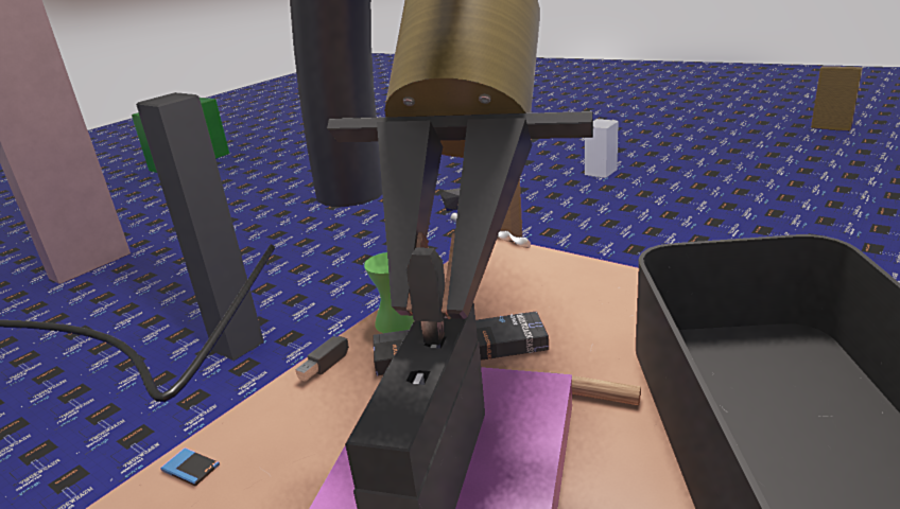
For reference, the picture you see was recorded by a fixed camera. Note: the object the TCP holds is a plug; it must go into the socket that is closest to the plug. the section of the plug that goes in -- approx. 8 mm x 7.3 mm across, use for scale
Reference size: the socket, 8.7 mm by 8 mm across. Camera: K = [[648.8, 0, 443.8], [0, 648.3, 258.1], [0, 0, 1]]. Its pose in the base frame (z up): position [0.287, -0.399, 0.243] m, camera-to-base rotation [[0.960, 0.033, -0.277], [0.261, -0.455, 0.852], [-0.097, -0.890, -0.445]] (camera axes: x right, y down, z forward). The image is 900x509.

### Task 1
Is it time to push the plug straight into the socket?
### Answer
Yes. It's lined up and straight, so guide it straight in.
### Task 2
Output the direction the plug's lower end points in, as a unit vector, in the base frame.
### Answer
[0.00, 0.00, -1.00]
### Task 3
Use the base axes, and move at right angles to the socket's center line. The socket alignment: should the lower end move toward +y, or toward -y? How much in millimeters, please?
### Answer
+y, 0.2 mm
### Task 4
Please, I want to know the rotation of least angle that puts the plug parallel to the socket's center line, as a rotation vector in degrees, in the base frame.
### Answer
[0, 0, 0]
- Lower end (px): (433, 339)
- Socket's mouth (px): (434, 341)
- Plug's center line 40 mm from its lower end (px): (423, 254)
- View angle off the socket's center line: 56°
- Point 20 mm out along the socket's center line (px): (429, 301)
